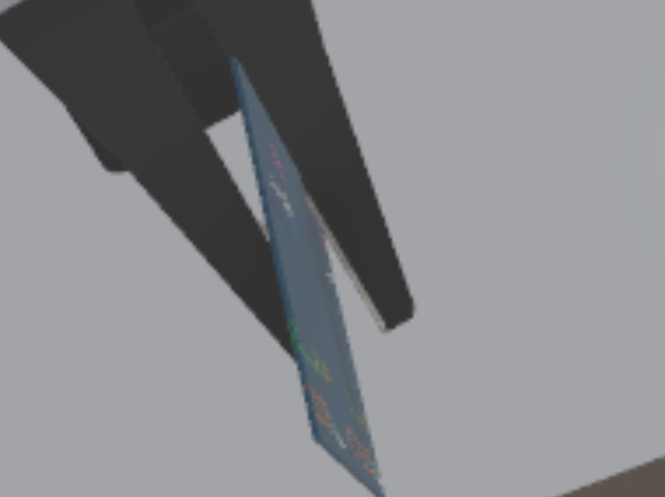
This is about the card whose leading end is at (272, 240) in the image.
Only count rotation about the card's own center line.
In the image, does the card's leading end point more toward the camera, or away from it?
Toward
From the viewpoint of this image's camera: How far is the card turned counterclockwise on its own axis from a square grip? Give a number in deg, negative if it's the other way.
-17
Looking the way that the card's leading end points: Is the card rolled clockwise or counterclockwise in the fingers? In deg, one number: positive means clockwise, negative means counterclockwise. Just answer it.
-17
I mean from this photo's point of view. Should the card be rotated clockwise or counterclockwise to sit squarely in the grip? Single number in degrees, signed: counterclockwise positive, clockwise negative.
17
